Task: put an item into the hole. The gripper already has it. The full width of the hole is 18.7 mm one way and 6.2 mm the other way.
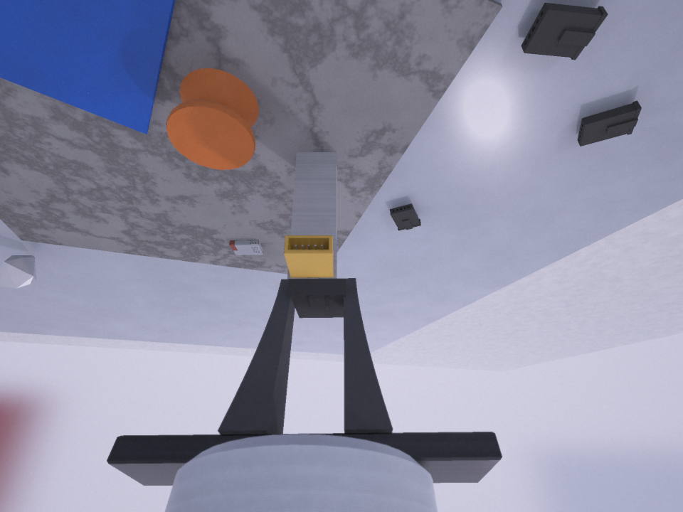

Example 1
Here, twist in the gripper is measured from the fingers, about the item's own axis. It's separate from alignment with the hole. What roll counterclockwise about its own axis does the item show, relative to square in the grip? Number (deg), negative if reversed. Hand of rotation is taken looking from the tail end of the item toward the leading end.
0
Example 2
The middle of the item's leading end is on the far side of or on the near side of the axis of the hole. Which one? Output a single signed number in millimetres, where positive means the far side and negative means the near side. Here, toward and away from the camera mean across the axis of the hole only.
-34
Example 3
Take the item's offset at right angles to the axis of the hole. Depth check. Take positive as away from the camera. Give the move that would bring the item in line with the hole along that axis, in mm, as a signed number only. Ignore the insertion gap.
+34
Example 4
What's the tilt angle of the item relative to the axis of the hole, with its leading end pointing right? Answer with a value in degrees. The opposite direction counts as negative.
2
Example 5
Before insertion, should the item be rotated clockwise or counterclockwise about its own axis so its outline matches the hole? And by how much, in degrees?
0 degrees
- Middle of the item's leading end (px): (322, 311)
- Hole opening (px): (308, 243)
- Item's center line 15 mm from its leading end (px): (319, 298)
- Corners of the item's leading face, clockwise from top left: (300, 305), (344, 304), (344, 317), (299, 318)
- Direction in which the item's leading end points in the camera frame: [0.01, 0.46, 0.89]
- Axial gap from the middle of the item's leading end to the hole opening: 3 mm
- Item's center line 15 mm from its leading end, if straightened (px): (320, 298)
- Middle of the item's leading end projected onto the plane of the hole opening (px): (322, 313)
